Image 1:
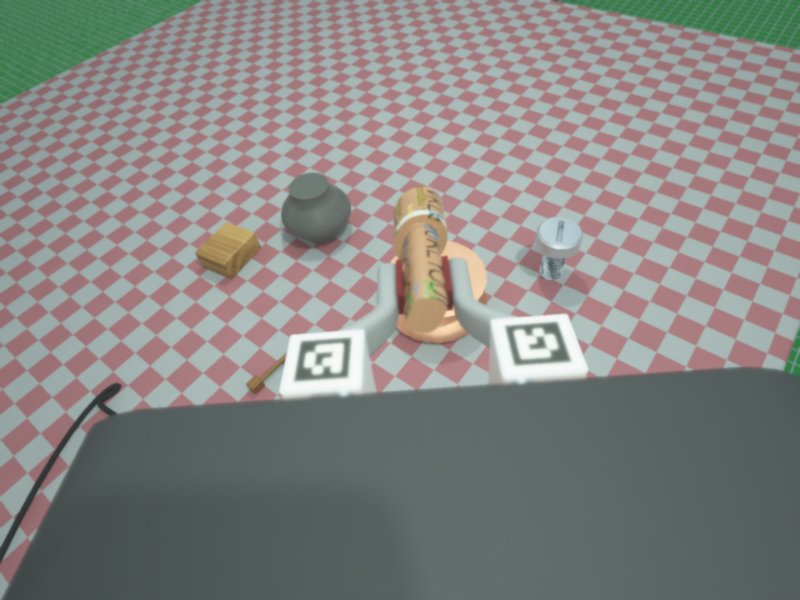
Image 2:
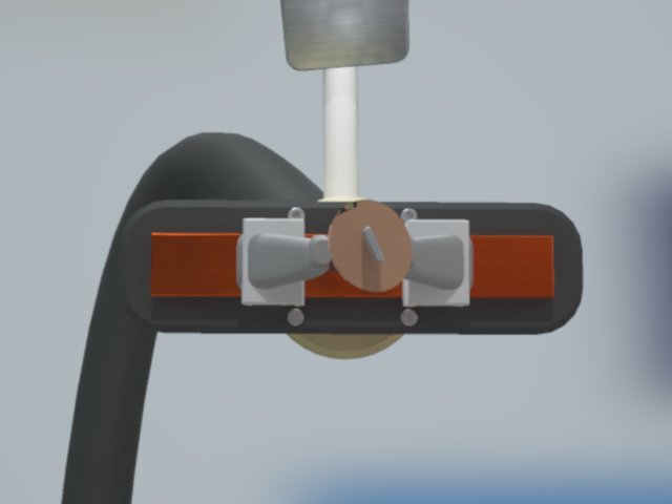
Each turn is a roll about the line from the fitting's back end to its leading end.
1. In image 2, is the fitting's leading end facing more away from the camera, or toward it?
toward

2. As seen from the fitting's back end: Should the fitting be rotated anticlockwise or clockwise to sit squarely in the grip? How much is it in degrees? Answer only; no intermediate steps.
anticlockwise, 25°

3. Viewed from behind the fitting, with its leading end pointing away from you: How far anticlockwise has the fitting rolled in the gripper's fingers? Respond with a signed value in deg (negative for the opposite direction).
-25
